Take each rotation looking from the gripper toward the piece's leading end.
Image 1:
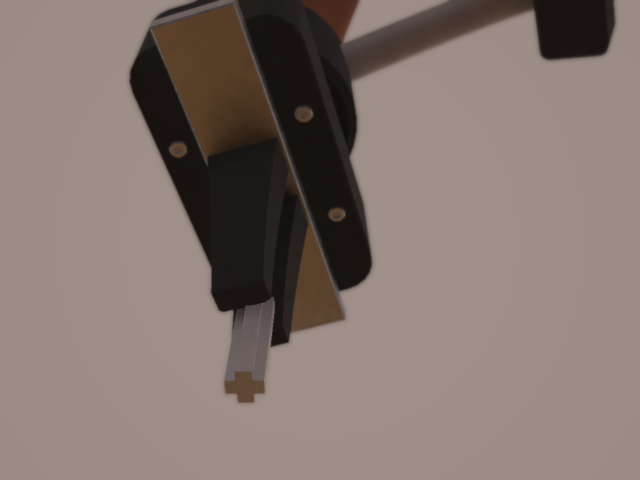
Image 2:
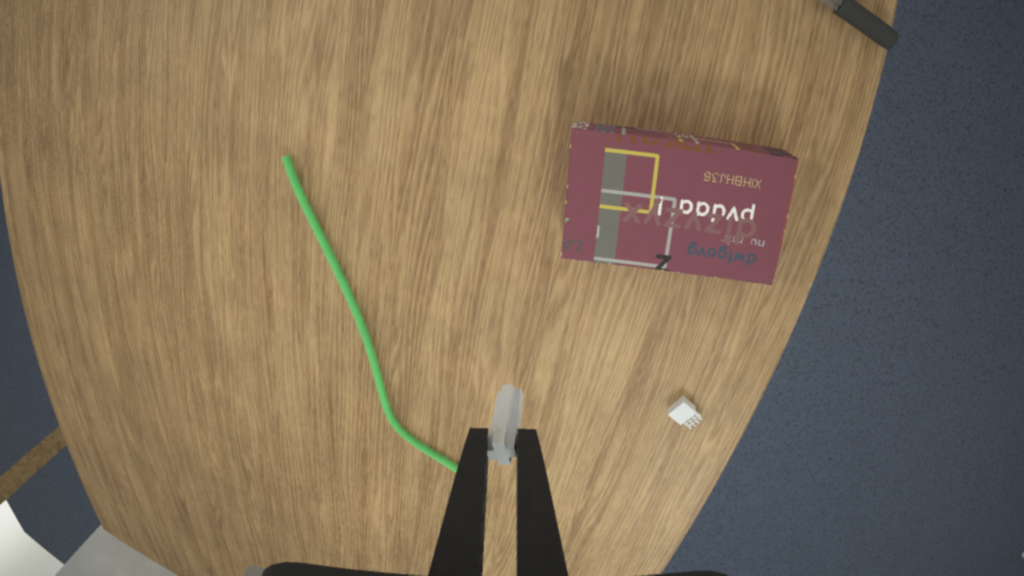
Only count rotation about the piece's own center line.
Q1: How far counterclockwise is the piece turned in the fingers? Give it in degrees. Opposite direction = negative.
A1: 14.6

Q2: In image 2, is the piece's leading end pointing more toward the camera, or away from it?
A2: away
